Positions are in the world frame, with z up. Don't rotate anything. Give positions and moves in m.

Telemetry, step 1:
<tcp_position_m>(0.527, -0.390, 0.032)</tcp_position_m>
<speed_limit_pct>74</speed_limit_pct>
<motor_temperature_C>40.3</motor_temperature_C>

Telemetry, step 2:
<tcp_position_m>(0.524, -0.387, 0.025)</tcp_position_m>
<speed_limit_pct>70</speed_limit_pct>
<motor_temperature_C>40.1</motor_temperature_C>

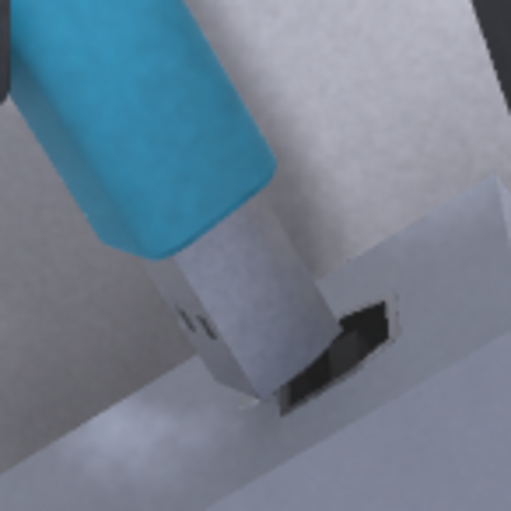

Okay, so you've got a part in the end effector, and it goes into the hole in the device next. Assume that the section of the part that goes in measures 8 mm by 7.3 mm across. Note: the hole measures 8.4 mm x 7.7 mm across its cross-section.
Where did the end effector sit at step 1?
(0.527, -0.390, 0.032)
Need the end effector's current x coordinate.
0.524 m
